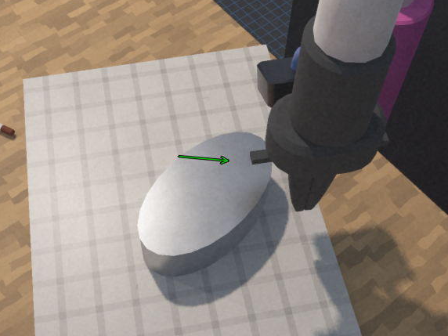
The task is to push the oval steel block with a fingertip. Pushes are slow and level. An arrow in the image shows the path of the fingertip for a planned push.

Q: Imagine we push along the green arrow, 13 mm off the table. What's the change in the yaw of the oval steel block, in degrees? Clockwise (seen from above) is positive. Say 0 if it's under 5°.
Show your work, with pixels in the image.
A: The push goes from [179, 156] to [227, 160].
In the image, it goes mostly right.
The center of mass is at [207, 202]. Projected to the push's height, it's at [206, 207].
The push's line passes above the center of mass.
Pushing right, above the center of mass, turns it clockwise.
Answer: 13
